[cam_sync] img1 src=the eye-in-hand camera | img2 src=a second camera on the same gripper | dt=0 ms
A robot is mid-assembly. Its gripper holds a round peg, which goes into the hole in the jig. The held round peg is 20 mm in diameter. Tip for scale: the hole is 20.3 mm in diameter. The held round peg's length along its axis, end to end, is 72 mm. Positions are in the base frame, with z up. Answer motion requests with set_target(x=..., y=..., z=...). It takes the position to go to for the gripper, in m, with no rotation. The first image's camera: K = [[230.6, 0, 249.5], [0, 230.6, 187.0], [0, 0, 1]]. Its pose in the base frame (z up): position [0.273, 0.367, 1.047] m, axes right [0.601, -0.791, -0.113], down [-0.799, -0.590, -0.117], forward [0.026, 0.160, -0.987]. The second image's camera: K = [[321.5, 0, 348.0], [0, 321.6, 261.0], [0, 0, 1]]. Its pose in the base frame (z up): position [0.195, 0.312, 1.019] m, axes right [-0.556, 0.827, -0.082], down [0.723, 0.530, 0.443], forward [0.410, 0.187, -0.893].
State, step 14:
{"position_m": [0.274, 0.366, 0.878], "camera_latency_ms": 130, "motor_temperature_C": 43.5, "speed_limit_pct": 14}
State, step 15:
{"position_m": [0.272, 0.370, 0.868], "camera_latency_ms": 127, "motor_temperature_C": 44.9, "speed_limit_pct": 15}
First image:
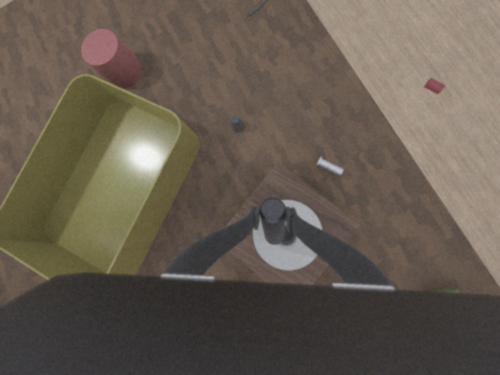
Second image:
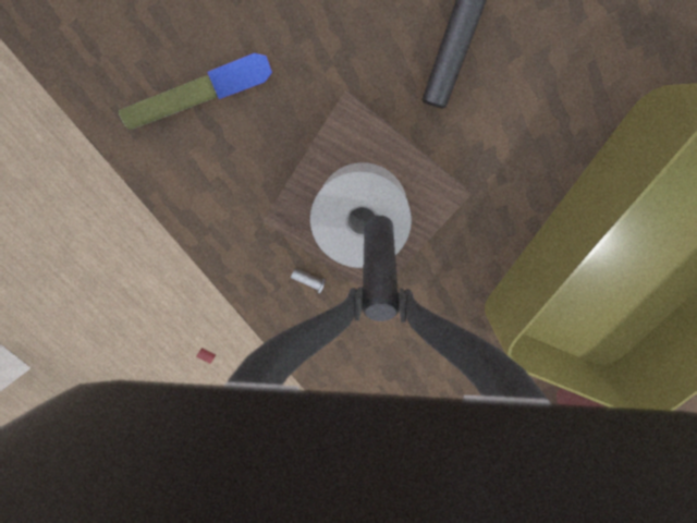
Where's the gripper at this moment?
[0.272, 0.370, 0.868]

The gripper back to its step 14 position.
set_target(x=0.274, y=0.366, z=0.878)

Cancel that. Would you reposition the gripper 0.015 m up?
set_target(x=0.272, y=0.370, z=0.883)

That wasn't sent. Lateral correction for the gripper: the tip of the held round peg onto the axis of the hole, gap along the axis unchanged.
set_target(x=0.279, y=0.361, z=0.868)
